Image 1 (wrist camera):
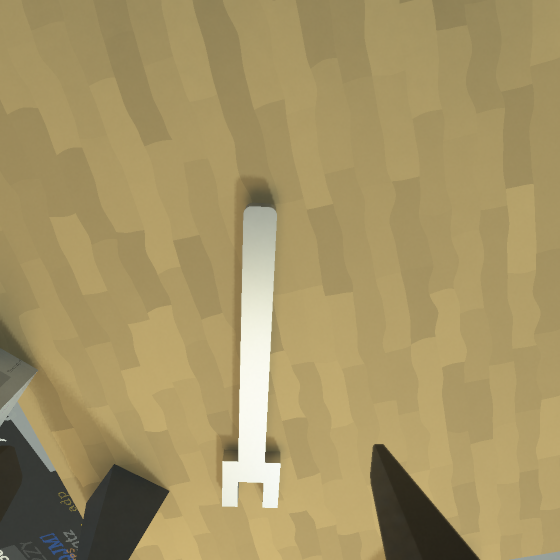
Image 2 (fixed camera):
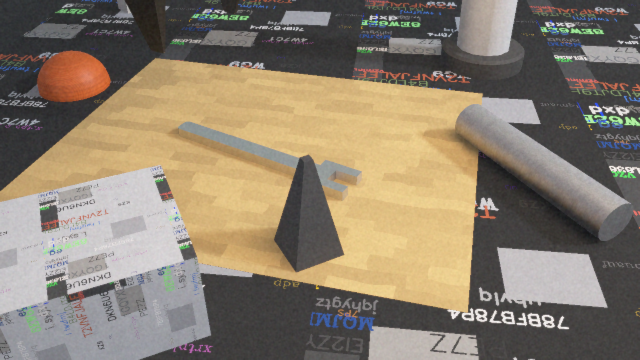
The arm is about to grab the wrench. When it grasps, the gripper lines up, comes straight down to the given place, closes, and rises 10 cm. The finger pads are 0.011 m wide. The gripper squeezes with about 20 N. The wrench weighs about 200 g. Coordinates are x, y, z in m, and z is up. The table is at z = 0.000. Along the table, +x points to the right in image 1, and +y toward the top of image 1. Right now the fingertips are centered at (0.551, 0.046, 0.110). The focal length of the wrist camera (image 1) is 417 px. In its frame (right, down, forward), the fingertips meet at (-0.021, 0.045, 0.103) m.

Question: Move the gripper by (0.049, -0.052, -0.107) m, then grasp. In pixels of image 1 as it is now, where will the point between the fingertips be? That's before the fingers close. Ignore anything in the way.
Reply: (330, 383)

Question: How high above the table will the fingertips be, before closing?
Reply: 0.003 m

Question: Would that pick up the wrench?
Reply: No.

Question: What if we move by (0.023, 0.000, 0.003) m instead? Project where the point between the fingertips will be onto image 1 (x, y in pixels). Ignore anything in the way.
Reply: (290, 470)

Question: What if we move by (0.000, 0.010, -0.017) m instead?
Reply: (204, 385)

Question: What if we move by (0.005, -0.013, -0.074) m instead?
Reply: (241, 352)
